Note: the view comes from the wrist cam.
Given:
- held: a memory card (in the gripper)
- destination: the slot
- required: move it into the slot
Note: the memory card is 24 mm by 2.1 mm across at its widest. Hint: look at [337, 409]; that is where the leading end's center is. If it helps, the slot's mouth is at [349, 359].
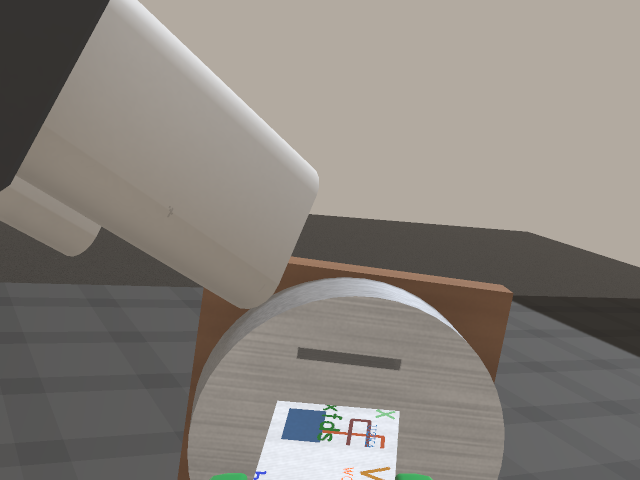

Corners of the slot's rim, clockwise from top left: [298, 347], [401, 360], [399, 370], [296, 358]
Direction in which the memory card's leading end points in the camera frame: [0.14, -0.42, 0.90]
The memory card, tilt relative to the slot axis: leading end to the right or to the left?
Right
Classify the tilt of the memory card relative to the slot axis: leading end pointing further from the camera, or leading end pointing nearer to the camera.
Nearer
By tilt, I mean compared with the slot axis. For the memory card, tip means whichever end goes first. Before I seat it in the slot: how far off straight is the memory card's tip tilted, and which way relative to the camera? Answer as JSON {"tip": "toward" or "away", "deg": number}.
{"tip": "toward", "deg": 8.8}
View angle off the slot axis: 21.9°
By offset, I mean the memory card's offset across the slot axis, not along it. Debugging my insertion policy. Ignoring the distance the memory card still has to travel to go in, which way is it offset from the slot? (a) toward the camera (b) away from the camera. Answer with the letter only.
a
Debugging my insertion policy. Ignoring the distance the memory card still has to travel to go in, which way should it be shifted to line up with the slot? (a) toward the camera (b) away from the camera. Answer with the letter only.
b
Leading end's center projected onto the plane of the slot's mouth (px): [322, 359]
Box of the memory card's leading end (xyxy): [277, 400, 399, 419]
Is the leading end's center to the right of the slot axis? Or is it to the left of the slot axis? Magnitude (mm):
Left, 6 mm
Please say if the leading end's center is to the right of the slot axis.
No
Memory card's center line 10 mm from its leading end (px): [331, 443]
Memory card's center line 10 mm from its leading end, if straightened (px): [345, 432]
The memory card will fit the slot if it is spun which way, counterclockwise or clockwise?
clockwise
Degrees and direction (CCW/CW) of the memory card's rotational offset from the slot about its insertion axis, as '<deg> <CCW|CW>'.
9.0 CCW
